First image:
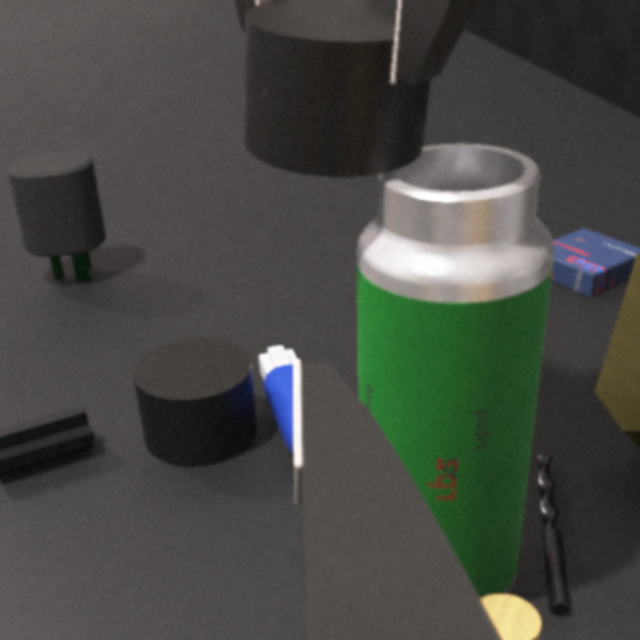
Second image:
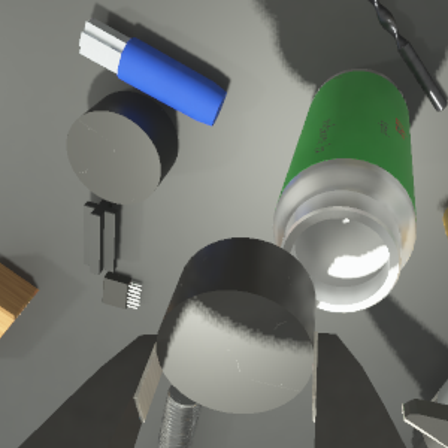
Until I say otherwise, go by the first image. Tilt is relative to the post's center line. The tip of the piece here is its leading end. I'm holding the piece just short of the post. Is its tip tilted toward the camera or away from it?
Away from the camera.
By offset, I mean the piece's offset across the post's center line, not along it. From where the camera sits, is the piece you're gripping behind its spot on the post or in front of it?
Behind
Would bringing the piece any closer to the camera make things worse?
No
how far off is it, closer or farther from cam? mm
farther, 8.8 mm
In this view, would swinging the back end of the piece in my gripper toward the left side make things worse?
No
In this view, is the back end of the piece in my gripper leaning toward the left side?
No
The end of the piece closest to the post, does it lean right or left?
It leans left.
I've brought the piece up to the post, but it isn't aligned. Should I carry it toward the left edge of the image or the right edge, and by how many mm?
The right edge, 24.9 mm
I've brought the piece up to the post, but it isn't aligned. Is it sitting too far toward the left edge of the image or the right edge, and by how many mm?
The left edge, 24.9 mm
